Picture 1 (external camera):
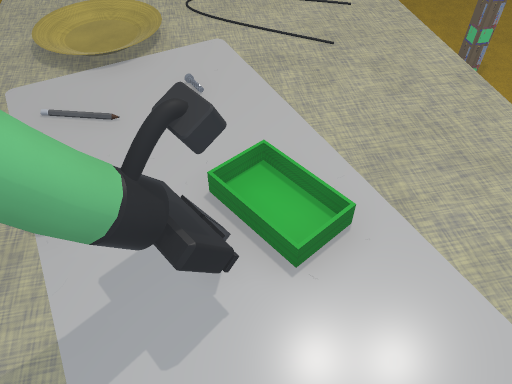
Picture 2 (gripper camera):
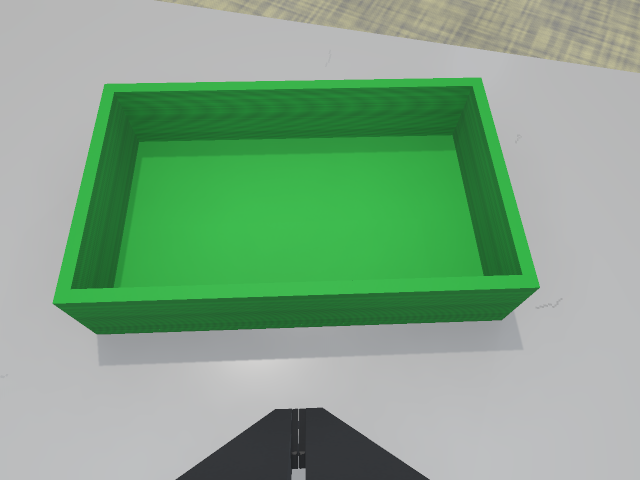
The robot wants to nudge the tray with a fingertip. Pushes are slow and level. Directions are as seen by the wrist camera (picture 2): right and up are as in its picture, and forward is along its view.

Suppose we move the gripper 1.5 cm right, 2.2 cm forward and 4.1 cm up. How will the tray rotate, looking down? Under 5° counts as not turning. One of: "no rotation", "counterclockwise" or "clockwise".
counterclockwise

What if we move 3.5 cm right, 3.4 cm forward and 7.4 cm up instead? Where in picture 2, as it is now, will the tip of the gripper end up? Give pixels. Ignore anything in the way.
[405, 165]

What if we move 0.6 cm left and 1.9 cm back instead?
[268, 446]

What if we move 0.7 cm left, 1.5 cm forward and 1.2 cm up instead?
[279, 356]

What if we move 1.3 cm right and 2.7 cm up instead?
[344, 315]
